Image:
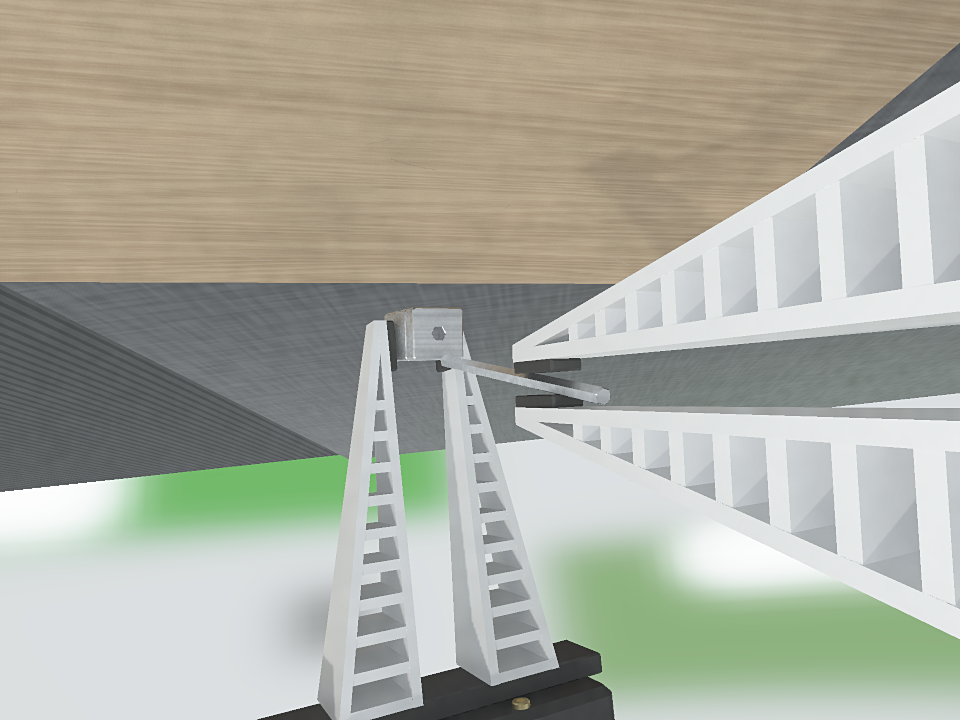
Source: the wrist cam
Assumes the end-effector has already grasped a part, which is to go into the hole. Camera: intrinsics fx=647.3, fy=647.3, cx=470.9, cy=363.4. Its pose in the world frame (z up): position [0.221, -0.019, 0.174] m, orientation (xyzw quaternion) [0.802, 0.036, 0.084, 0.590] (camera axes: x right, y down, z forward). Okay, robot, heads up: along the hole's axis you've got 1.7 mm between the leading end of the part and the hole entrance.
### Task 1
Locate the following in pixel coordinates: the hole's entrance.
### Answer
[438, 333]
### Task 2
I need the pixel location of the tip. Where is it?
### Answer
[445, 361]
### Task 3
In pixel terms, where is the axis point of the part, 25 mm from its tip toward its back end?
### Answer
[489, 370]
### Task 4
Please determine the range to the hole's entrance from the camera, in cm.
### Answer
17.8 cm
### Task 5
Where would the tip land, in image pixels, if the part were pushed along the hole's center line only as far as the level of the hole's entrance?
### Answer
[443, 361]
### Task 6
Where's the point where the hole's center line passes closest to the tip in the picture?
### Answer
[441, 333]
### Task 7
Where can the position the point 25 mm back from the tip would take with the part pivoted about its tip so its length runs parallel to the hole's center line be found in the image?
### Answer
[489, 359]
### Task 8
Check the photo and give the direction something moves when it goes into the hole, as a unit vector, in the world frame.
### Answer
[-0.28, -0.91, -0.29]
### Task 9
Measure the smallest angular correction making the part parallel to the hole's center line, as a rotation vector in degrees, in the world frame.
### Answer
[-6, 2, 0]
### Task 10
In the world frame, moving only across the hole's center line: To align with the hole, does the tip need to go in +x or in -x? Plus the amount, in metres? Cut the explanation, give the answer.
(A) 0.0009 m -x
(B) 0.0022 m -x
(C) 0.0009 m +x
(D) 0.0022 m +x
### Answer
A
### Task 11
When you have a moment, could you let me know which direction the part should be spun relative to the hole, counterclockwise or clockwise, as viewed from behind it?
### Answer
Counterclockwise
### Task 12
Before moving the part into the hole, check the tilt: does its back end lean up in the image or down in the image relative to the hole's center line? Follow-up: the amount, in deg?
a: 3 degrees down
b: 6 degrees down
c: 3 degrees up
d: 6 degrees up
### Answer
b
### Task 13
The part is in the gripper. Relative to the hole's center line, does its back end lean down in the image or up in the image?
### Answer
Down
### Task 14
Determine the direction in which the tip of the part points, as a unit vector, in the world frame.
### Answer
[-0.28, -0.88, -0.39]
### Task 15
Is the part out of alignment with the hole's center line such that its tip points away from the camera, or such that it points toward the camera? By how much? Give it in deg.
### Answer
1 degree away
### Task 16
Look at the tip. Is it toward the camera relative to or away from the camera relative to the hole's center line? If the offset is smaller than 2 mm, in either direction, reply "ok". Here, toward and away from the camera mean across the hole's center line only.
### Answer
ok
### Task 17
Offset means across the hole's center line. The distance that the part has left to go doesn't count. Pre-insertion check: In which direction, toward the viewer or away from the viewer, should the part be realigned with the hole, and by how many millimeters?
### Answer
Toward the viewer, 0.6 mm
